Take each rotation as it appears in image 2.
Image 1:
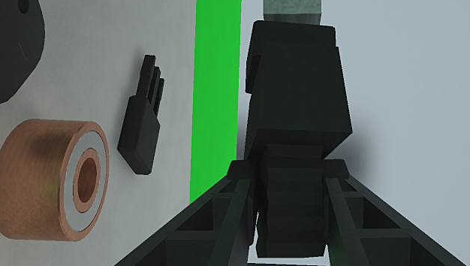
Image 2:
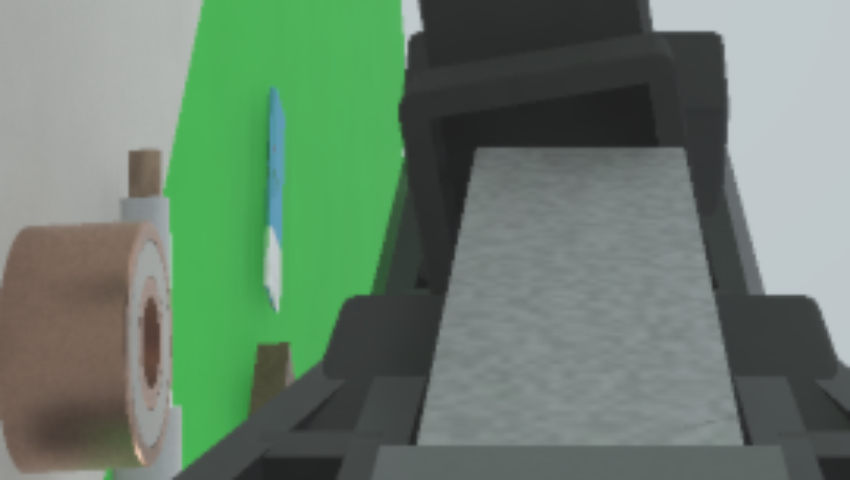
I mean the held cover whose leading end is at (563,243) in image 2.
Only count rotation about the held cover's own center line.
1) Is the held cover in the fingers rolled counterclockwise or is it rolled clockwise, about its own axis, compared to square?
counterclockwise
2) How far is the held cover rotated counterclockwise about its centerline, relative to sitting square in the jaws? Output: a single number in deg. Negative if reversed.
+9.4
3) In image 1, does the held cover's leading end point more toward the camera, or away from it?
away
